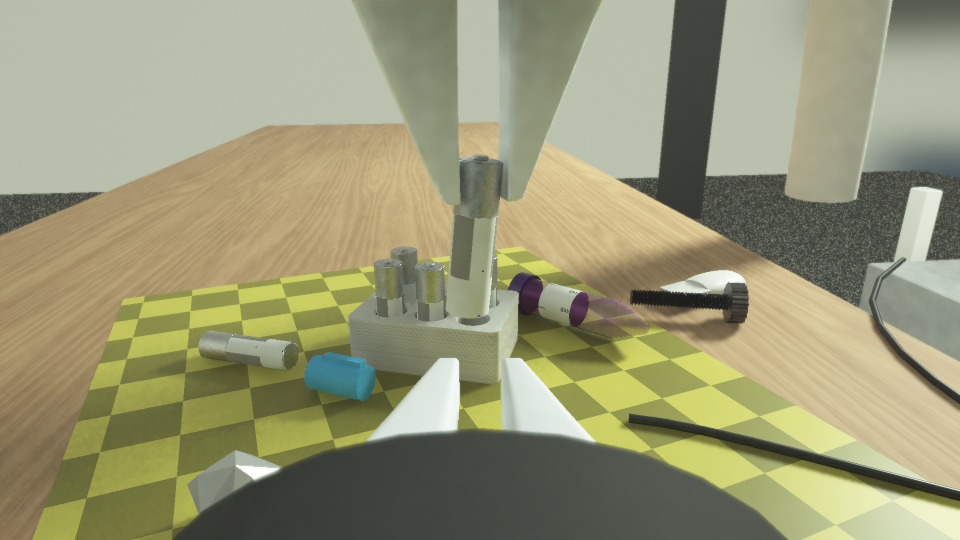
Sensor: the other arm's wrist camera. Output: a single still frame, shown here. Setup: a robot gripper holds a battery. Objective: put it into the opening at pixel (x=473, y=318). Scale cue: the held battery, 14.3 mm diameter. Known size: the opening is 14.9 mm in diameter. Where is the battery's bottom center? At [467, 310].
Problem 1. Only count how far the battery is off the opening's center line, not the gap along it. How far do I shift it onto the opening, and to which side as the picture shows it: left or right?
2.4 mm to the right
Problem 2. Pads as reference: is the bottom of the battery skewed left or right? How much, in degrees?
Left, 5 degrees
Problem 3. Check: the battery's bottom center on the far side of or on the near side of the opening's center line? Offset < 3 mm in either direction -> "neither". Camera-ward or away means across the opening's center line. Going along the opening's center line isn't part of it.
Near side
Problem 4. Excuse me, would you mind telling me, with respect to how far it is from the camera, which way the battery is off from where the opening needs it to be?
Too near the camera
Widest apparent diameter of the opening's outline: 30 px
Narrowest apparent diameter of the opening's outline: 12 px
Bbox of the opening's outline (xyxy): [458, 312, 488, 324]
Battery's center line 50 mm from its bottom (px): [480, 159]
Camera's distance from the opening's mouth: 29.1 cm
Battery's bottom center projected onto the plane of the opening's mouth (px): [468, 415]
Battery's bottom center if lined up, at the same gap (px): [472, 240]
